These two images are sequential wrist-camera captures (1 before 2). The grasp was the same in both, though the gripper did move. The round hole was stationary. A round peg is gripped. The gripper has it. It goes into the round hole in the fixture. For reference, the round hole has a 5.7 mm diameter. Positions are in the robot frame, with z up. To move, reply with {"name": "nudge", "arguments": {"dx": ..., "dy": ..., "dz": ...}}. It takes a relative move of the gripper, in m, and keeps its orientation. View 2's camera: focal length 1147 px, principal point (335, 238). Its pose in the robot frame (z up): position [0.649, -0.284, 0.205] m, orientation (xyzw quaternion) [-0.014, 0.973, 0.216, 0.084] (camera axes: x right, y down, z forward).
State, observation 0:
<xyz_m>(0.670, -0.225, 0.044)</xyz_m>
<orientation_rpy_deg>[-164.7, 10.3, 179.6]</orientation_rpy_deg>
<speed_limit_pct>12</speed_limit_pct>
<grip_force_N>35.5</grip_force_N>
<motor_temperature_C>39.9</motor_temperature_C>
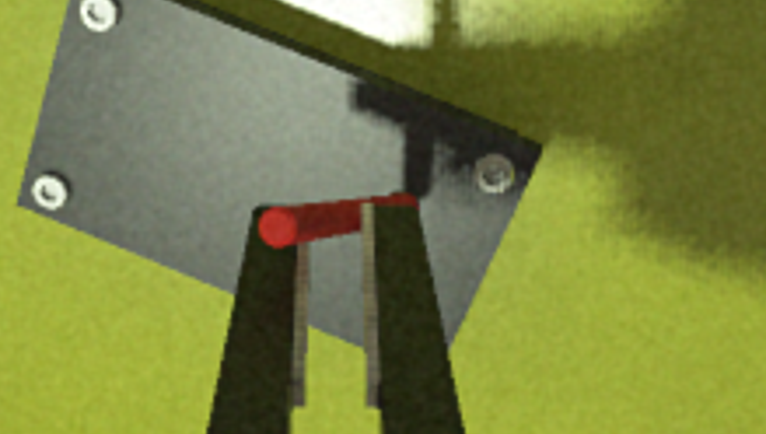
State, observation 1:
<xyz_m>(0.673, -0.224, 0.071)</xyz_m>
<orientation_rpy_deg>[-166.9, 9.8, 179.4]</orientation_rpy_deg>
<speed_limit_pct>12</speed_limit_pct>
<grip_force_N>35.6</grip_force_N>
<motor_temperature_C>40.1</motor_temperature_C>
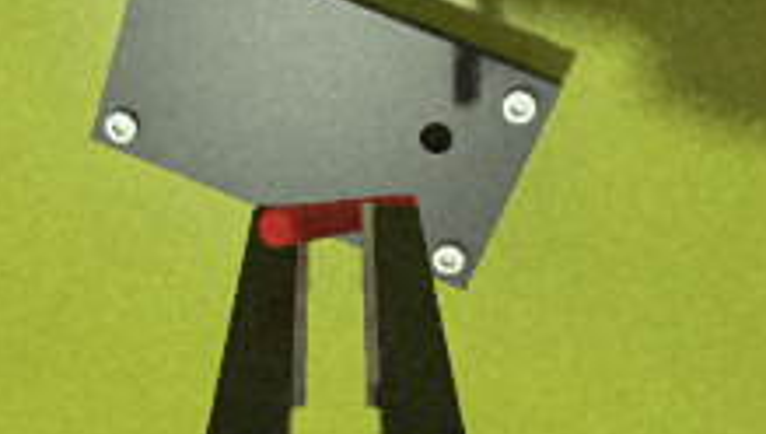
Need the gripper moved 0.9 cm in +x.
{"name": "nudge", "arguments": {"dx": 0.009, "dy": 0.000, "dz": 0.000}}
